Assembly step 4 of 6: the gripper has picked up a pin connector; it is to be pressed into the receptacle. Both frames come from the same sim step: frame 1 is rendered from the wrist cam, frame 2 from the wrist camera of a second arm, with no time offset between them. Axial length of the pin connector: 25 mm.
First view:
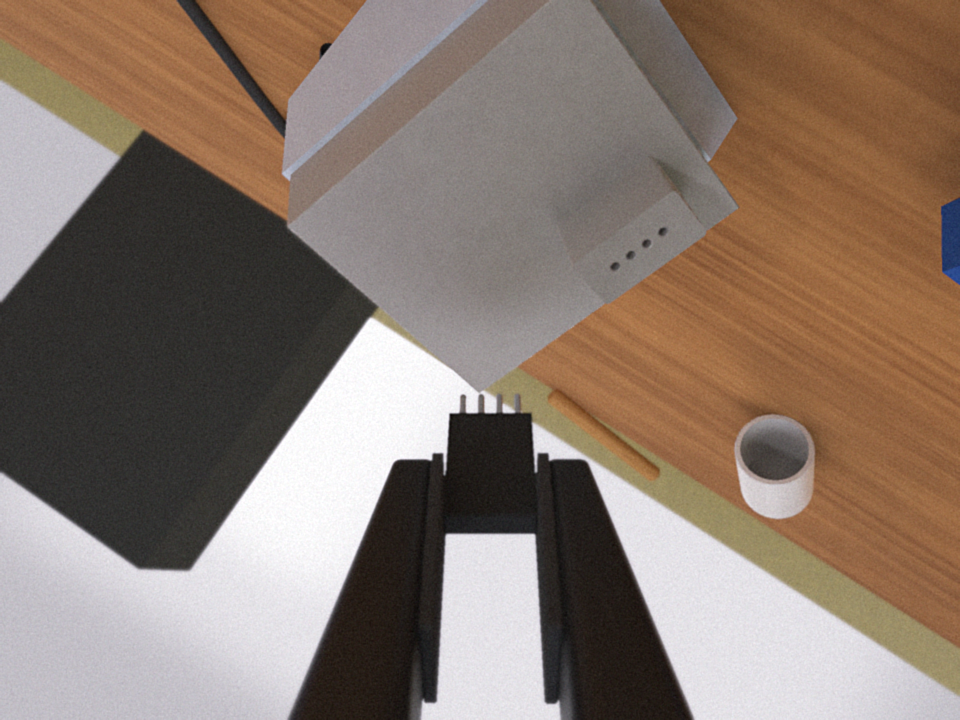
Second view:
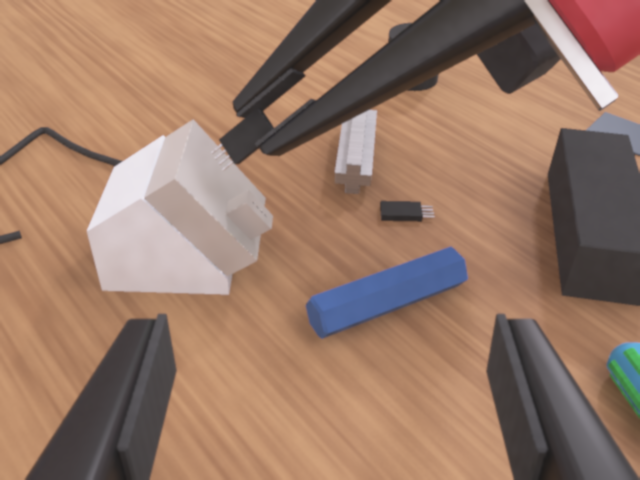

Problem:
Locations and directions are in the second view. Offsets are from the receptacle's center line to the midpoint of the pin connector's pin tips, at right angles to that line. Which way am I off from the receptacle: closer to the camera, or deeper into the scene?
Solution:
Closer to the camera.

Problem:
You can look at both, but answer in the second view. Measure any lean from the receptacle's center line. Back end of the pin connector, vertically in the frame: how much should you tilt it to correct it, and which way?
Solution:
7°, down

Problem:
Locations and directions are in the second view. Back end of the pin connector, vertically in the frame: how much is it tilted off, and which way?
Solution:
7°, up

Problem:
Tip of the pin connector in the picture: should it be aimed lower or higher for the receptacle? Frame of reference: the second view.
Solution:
higher

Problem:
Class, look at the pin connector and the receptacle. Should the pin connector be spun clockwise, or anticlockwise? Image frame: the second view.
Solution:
anticlockwise

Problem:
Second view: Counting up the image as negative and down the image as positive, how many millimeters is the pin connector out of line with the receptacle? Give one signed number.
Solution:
-23.8 mm

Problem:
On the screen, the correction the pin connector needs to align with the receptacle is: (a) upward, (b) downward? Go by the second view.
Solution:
(b) downward

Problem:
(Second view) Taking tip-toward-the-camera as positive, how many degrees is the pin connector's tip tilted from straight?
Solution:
4 degrees

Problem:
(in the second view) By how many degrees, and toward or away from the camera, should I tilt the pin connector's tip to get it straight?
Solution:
4 degrees, away from the camera.
